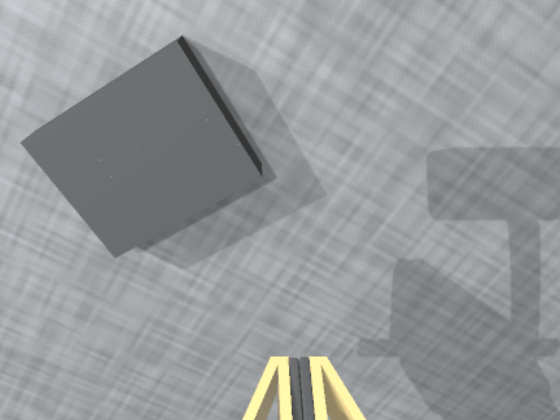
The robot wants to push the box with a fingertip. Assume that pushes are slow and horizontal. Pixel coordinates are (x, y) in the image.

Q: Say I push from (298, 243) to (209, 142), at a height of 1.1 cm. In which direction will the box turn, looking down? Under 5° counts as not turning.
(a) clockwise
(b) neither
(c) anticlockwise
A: c
